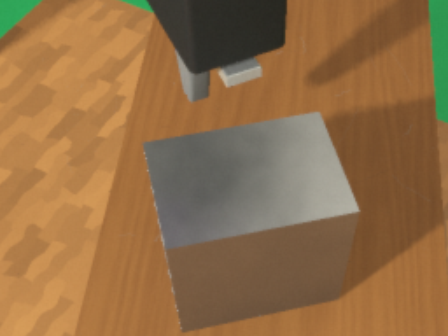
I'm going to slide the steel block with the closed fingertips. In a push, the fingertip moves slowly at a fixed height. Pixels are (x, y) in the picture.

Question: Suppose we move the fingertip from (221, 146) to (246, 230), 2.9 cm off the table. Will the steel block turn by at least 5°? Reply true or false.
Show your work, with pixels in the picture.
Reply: In the picture, it goes mostly down.
The center of mass is at (247, 226). Projected to the push's height, it's at (247, 239).
The push's line passes through the center of mass.
Pushing down, through the center of mass, slides it with almost no turn.
Answer: false
